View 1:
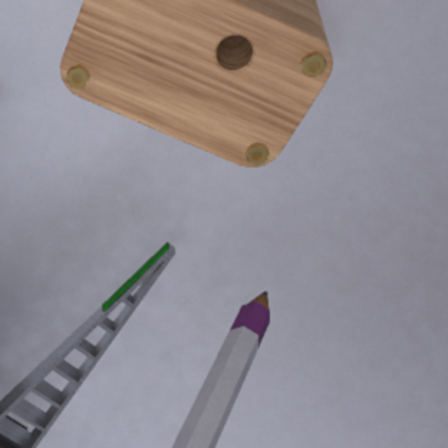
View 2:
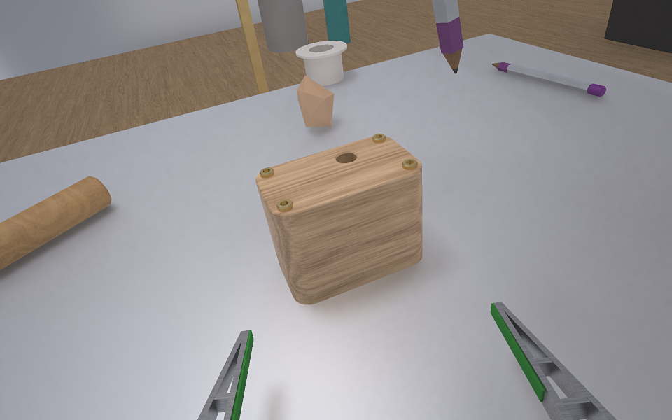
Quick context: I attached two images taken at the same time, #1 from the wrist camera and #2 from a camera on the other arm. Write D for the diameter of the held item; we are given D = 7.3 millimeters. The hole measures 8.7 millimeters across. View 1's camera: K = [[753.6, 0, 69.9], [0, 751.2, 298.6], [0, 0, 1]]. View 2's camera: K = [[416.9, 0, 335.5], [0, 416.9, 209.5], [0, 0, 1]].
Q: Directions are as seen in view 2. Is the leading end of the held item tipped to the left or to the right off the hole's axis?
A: right

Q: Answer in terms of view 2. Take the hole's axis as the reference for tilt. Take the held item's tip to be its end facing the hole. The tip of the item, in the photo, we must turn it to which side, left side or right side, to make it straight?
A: left

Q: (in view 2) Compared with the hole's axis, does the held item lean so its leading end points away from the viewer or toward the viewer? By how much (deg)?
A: 13 degrees away

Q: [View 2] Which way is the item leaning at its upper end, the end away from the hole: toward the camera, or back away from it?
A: Toward the camera

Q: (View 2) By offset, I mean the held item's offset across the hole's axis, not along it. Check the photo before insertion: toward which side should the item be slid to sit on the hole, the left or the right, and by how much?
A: The left, 39.7 mm

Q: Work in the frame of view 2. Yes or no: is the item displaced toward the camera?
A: Yes

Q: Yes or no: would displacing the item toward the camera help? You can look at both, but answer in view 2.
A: No
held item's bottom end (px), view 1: (265, 292)
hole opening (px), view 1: (234, 53)
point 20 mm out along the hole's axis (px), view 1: (235, 87)
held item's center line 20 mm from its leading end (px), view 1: (241, 343)
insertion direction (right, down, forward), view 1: [0.16, -0.63, 0.76]
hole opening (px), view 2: (346, 157)
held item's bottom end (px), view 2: (455, 73)
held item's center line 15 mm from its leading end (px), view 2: (448, 27)
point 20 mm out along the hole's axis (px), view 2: (340, 111)
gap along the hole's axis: 37.6 mm
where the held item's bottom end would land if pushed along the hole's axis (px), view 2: (451, 175)
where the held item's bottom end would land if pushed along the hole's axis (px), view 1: (260, 207)

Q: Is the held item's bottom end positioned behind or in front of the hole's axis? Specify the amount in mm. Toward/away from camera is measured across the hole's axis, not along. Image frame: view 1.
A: 43.8 mm behind
